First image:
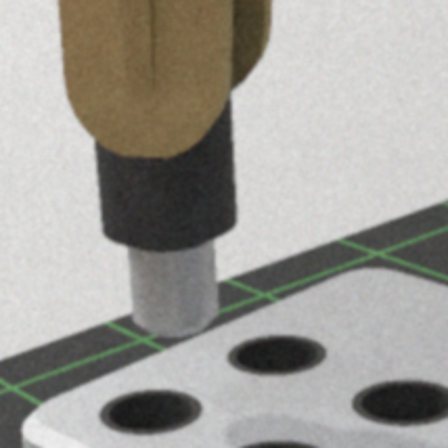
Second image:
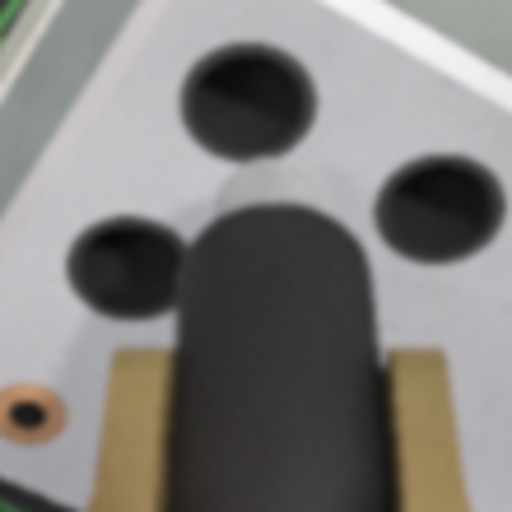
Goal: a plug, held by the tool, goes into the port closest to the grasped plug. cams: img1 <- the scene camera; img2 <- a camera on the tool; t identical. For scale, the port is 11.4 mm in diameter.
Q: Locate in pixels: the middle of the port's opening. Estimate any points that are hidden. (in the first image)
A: [150, 411]

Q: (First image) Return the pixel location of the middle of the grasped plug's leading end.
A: [176, 325]

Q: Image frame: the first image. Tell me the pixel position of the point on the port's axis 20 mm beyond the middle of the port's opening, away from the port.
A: [139, 272]

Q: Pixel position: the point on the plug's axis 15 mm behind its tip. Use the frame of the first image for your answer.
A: [168, 217]

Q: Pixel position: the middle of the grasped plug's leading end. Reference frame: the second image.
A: [273, 199]

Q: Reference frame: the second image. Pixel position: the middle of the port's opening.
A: [248, 104]

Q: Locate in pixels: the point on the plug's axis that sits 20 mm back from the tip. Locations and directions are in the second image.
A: [276, 324]

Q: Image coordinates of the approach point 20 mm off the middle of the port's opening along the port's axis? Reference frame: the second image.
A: [248, 213]

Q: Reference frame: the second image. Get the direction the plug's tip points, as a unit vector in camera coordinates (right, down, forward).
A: [-0.02, -0.60, 0.80]

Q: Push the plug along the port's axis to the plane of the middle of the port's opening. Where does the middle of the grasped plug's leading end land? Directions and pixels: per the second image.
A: [271, 136]

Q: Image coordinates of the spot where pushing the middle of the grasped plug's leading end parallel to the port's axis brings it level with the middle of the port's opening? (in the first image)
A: [181, 405]

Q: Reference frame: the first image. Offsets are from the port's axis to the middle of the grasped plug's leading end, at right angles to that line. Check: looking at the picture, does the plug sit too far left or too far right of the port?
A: Too far right

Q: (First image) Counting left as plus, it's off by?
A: -4.2 mm

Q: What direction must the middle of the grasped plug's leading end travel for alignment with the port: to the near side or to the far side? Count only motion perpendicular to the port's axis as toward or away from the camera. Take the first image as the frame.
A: Near side

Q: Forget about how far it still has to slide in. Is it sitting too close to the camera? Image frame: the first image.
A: No

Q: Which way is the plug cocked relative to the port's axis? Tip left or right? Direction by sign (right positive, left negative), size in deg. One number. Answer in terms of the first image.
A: 0

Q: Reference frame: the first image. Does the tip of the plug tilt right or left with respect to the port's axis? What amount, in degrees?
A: 0 degrees

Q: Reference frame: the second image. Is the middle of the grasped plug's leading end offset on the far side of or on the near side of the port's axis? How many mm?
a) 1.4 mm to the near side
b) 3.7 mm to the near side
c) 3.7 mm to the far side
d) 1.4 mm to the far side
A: c

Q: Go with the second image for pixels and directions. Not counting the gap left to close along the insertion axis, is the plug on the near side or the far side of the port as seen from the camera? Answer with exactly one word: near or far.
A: far

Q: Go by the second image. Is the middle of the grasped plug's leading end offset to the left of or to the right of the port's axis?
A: Right

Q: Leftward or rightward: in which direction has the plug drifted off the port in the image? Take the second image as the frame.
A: Rightward
